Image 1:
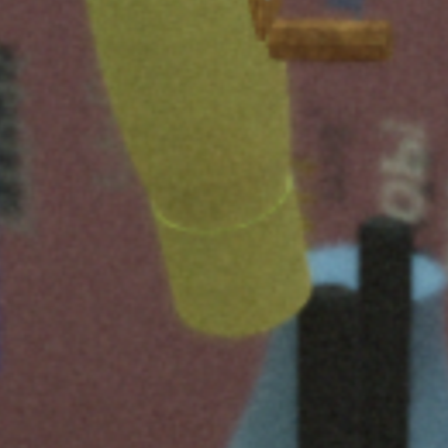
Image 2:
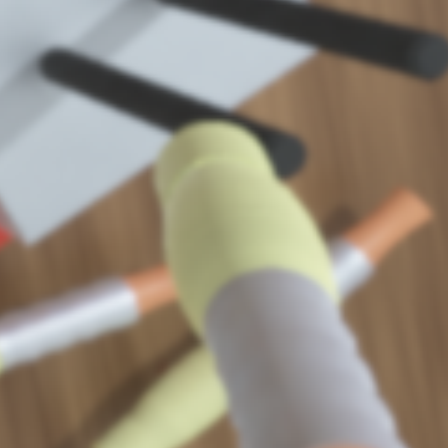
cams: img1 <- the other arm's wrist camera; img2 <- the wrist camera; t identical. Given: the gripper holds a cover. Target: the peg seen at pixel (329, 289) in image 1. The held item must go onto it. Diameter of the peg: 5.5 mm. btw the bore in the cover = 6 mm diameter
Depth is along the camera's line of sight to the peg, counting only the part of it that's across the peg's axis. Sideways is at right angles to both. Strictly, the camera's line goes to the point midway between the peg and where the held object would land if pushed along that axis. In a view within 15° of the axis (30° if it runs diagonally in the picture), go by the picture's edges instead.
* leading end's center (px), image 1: [244, 294]
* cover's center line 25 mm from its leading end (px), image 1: [189, 41]
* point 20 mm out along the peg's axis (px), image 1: [331, 65]
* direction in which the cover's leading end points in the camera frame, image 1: [0.12, 0.80, 0.59]
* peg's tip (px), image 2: [287, 158]
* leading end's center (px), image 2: [209, 170]
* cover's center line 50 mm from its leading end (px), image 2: [290, 373]
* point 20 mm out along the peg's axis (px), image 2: [390, 200]
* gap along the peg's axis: 2.0 mm
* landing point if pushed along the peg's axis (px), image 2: [200, 166]
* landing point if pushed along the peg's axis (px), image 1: [244, 317]
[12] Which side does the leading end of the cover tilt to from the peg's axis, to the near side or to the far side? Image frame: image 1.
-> far side
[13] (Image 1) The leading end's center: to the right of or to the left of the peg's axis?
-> left
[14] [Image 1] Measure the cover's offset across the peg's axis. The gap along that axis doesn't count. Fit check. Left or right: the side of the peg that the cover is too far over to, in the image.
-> Left
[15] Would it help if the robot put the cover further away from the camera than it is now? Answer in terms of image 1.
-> Yes
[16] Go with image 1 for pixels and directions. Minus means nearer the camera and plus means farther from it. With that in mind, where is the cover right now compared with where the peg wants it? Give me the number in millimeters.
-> -6.8 mm
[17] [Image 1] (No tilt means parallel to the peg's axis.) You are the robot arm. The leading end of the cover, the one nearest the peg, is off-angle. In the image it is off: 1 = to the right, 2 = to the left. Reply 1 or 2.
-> 1
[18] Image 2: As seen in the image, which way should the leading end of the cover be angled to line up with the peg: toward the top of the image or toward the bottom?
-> bottom
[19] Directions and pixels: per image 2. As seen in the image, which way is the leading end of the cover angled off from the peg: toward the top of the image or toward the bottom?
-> top
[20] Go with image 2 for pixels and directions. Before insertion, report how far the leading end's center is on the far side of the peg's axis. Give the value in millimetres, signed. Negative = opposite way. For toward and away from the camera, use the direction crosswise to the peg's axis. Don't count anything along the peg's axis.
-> -8.7
